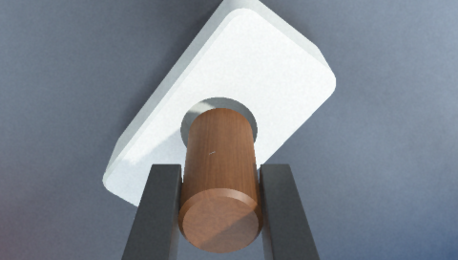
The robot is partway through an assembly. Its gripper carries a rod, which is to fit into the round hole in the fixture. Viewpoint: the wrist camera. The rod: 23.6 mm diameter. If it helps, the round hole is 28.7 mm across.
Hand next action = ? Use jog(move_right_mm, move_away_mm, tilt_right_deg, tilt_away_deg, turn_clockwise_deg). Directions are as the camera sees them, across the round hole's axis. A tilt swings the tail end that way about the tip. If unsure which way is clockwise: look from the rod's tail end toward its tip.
jog(-0.6, -1.0, 0, 0, 0)
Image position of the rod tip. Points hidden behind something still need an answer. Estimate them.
x=220, y=134
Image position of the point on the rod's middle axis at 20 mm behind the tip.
x=220, y=165
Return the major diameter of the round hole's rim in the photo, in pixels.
77
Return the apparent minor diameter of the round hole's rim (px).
66
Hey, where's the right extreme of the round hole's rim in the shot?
x=257, y=131
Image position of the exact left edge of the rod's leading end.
x=193, y=133
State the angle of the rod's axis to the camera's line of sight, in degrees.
31.3
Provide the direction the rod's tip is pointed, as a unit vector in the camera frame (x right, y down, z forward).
[0.00, -0.48, 0.88]
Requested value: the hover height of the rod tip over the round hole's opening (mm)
0
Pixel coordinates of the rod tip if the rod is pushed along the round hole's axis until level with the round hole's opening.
x=220, y=133
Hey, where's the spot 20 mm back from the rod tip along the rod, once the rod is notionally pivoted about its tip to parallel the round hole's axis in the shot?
x=220, y=165
